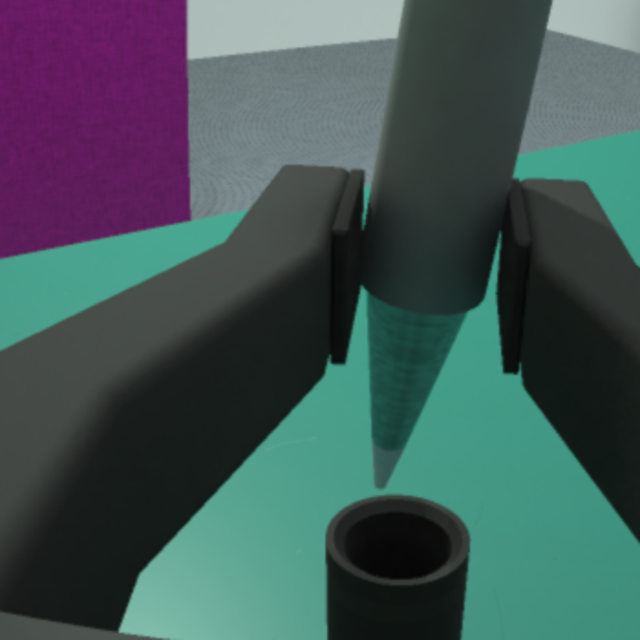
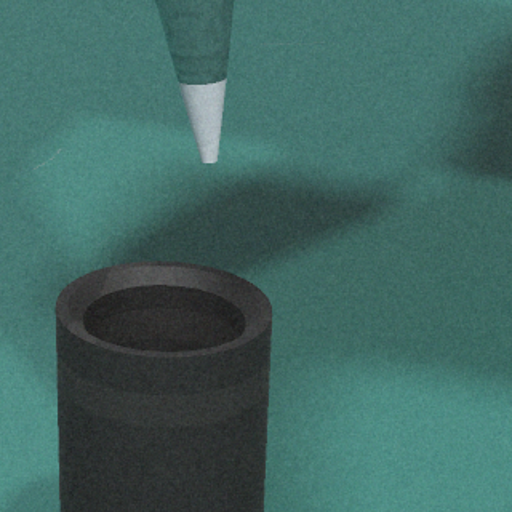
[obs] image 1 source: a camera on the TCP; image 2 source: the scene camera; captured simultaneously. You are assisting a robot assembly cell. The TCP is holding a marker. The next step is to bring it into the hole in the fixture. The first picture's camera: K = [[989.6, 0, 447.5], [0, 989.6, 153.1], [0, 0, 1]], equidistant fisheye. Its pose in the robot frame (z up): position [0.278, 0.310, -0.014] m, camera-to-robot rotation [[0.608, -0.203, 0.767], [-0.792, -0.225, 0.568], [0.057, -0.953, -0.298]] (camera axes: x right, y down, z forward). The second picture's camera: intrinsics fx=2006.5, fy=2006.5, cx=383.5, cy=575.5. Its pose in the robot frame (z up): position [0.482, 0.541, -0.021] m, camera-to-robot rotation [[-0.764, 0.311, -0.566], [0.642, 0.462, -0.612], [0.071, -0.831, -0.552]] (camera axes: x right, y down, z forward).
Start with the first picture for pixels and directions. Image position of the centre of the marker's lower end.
(380, 485)
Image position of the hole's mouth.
(398, 537)
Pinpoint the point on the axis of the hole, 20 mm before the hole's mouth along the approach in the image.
(402, 432)
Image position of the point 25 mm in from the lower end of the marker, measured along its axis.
(409, 340)
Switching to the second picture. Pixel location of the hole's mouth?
(164, 307)
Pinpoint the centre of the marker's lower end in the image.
(209, 160)
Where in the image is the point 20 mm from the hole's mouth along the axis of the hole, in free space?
(166, 123)
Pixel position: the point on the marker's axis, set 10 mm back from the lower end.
(200, 63)
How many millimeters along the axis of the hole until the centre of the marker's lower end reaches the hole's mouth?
14.4 mm
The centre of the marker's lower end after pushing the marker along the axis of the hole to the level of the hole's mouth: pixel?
(206, 288)
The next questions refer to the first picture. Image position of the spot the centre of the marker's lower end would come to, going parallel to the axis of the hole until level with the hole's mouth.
(377, 560)
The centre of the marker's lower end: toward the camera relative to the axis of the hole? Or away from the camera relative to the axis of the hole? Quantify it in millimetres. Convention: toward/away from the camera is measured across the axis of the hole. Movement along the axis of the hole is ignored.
5.7 mm toward
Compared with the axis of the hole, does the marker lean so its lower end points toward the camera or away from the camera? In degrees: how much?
3° away
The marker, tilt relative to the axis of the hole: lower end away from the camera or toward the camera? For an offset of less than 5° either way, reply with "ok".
ok
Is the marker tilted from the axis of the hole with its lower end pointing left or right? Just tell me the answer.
left
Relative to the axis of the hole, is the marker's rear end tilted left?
no
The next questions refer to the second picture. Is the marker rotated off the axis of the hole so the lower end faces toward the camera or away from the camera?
toward
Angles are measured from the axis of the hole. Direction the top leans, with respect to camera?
Away from the camera.
